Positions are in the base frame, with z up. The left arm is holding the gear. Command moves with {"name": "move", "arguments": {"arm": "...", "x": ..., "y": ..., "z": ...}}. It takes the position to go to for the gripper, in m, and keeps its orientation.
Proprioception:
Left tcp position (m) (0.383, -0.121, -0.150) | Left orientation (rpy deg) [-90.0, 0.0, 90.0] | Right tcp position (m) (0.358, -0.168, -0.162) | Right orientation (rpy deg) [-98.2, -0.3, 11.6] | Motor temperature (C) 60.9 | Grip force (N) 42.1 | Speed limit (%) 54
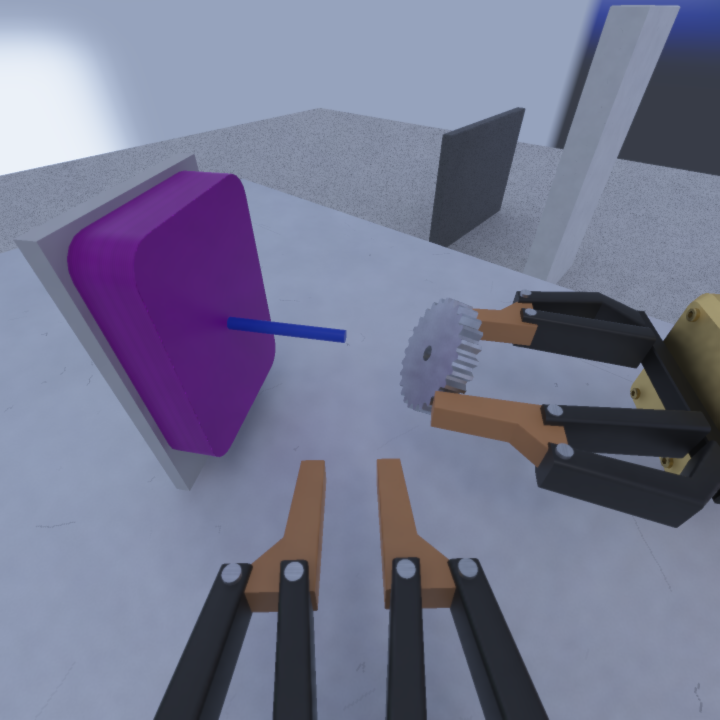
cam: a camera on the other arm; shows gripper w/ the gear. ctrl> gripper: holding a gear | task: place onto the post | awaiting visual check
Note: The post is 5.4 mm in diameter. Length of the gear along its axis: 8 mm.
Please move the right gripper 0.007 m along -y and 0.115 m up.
{"name": "move", "arguments": {"arm": "right", "x": 0.358, "y": -0.175, "z": -0.047}}
